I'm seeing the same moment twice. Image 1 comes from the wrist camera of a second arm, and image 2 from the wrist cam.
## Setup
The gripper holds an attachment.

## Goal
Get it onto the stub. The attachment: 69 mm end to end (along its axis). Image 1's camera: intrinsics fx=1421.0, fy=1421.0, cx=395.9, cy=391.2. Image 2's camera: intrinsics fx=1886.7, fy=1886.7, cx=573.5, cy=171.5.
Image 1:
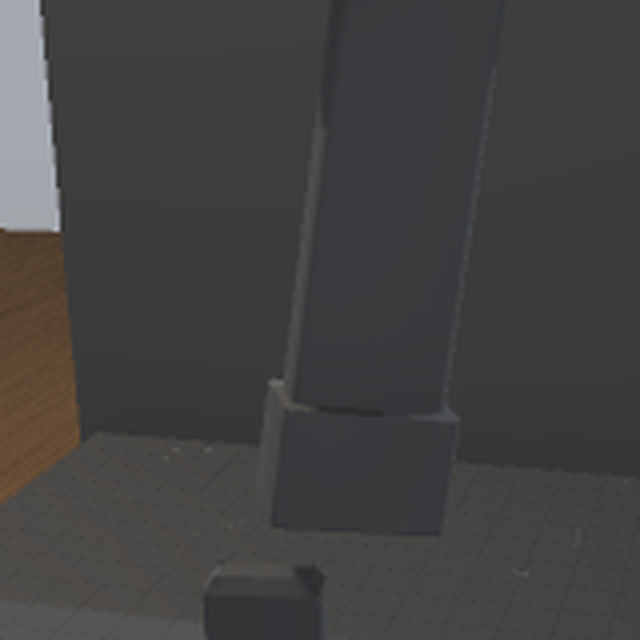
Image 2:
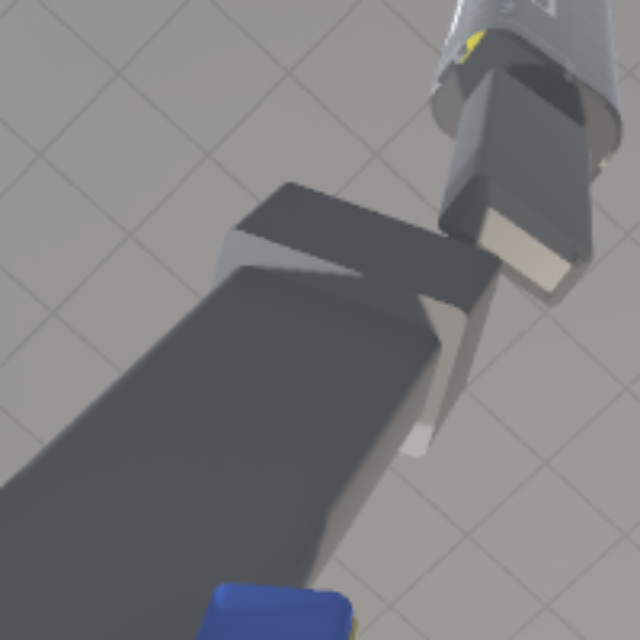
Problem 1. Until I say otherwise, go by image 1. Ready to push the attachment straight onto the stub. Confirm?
Not yet. Tilt the attachment's back end 9.2° left and 4.2° toward the camera, pivoting on its leading end. Turn it 19.9° clockwise, as seen from its back end. Shift the attachment 7.4 mm left and 5.7 mm toward the camera. Then push it straight on.
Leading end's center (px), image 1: [347, 513]
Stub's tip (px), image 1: [263, 571]
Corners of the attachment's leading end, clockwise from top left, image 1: [254, 489], [416, 499], [444, 538], [270, 529]
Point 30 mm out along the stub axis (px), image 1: [246, 223]
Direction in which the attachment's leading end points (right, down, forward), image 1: [-0.14, 0.96, 0.23]
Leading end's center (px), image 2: [374, 286]
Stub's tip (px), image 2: [515, 246]
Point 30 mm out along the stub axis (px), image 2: [498, 433]
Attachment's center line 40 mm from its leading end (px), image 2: [131, 578]
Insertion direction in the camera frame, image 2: [0.00, -0.28, 0.96]
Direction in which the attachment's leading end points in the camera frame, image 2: [0.17, -0.27, 0.95]
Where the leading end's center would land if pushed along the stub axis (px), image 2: [378, 273]
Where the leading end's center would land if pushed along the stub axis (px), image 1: [348, 539]
